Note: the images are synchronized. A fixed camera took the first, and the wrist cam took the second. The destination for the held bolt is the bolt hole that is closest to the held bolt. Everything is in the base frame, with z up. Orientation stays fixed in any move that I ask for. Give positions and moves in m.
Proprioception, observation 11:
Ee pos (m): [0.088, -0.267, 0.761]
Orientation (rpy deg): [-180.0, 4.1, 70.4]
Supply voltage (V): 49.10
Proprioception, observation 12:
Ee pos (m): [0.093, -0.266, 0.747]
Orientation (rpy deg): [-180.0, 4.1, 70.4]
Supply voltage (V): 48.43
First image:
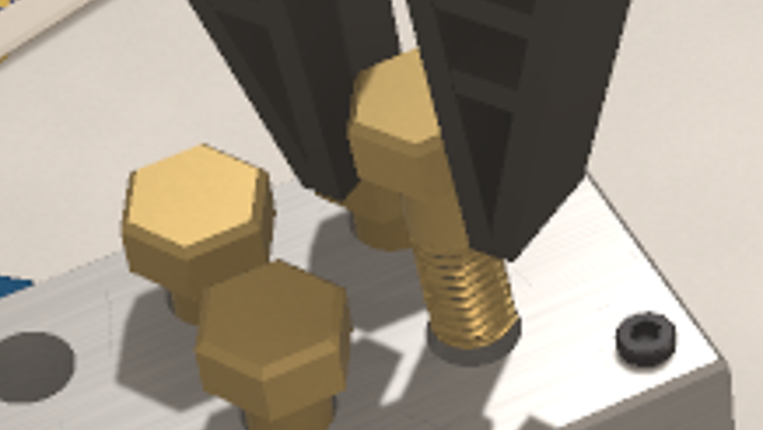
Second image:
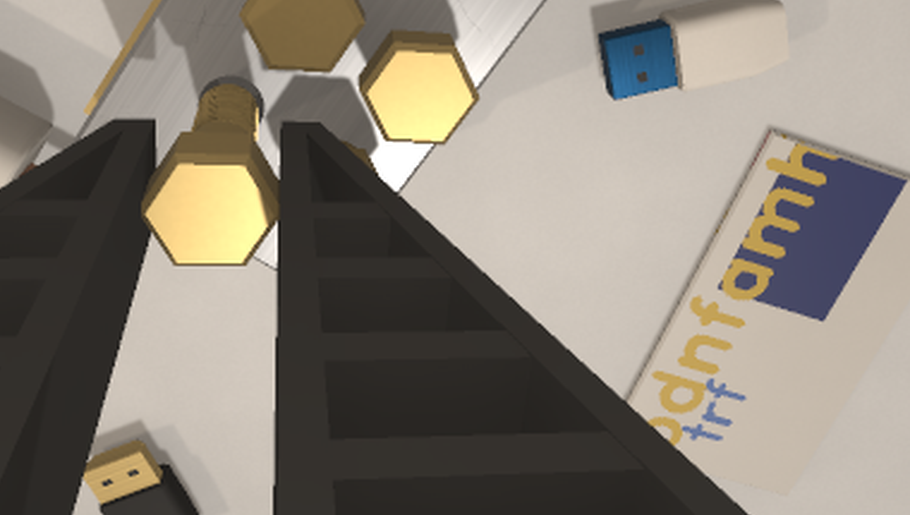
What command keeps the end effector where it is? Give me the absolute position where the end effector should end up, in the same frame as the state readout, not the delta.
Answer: [0.093, -0.266, 0.747]
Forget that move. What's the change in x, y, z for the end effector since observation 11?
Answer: [0.005, 0.001, -0.014]
